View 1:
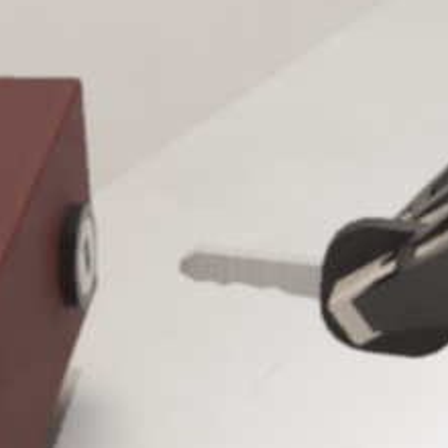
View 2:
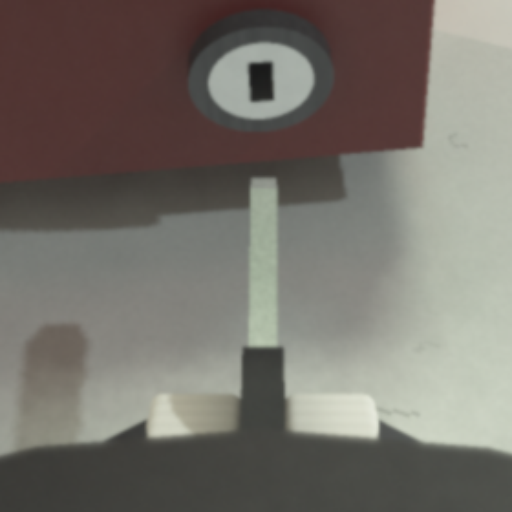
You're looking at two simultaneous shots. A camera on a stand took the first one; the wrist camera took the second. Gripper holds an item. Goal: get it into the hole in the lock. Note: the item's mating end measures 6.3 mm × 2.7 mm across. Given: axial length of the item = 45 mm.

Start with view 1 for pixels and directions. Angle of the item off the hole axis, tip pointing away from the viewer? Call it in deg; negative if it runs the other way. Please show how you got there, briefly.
If it were straight, the item would be seen about 81° from end-on
It's seen about 79° from end-on
Its tail end leans 81 - 79 = 2° toward the viewer, so its tip points away from the viewer
Answer: 2
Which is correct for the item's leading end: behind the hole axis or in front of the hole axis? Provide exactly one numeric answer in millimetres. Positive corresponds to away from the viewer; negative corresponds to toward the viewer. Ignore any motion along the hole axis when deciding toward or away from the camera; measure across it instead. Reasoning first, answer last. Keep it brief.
View 1: tip at (180, 262), hole at (86, 256)
View 2: tip at (263, 183), hole at (261, 81)
Let g be the gap along the axis, d the offset away from view 1's camera, and s the offset downward in view 1
s ≈ 0.6 mm
In view 1 it looks 15.0 mm out along the axis: 0.98 g + 0.19 d = 15.0
In view 2 it looks -0.8 mm across the axis (right is positive): 0.85 d - 0.52 s = -0.8
Solving: g = 15.4 mm, d = -0.6 mm
Answer: -0.6
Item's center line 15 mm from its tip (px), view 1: (273, 273)
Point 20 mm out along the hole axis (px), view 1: (209, 260)
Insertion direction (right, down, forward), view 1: [-0.98, -0.05, 0.19]
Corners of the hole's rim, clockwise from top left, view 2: (247, 62), (272, 60), (274, 100), (250, 102)
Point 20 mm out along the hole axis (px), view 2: (274, 215)
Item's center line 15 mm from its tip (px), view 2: (263, 303)
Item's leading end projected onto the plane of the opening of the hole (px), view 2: (254, 83)
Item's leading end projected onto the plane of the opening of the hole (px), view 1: (86, 259)
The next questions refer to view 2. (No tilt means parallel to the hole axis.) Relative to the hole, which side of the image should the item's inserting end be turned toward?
Left
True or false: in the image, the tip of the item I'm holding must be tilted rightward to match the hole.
False
